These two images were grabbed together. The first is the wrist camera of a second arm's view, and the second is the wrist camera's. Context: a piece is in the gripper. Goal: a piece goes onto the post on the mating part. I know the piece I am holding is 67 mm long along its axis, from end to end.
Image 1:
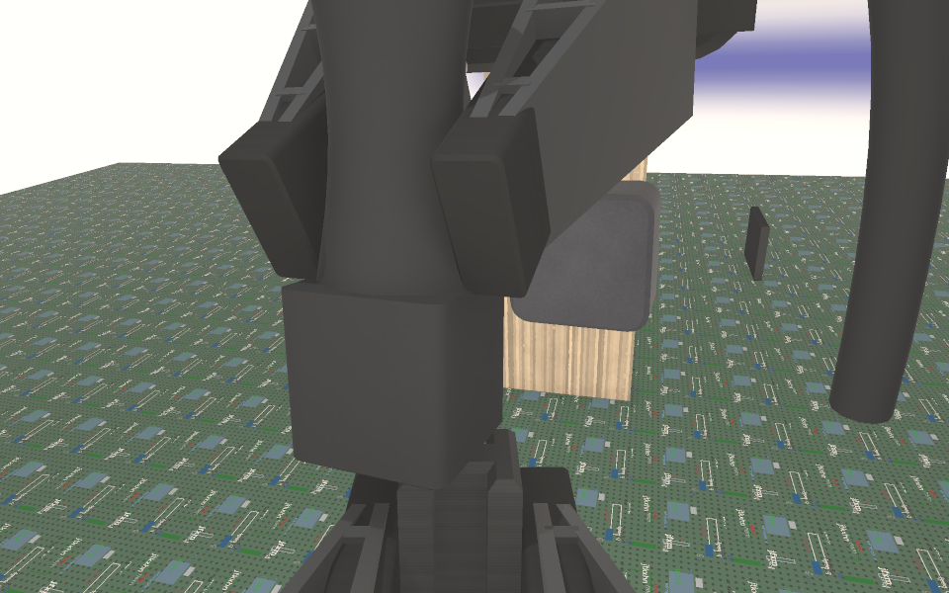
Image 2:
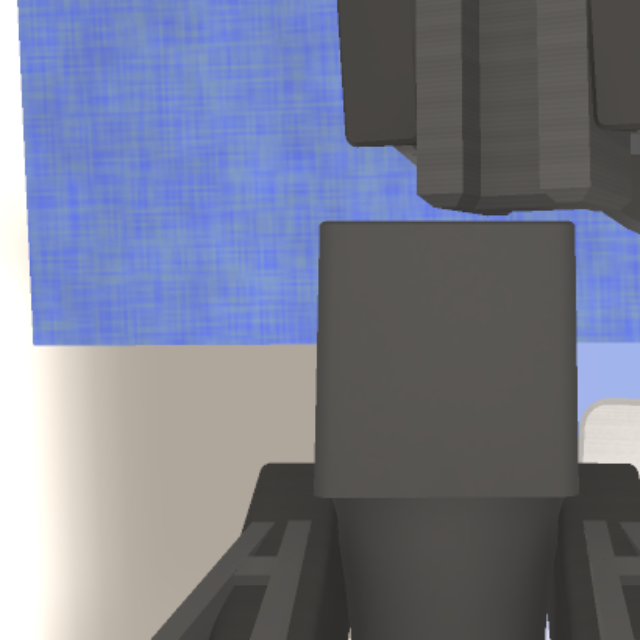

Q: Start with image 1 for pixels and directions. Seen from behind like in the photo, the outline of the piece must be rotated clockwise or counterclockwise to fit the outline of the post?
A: counterclockwise
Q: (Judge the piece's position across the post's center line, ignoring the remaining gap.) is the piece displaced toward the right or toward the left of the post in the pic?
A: toward the left
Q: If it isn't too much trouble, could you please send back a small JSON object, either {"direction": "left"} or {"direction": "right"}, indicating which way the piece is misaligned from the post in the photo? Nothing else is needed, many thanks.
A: {"direction": "left"}
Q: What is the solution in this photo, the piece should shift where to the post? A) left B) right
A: B
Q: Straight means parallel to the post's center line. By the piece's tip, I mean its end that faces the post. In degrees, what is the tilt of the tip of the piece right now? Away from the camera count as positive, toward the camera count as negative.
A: -2°
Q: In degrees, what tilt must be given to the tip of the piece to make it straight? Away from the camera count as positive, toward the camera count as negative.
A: +2°
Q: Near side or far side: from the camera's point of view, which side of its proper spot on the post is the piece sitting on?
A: Far side
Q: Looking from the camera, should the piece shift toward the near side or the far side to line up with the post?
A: Near side
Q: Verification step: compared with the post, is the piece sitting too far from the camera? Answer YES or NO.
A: YES
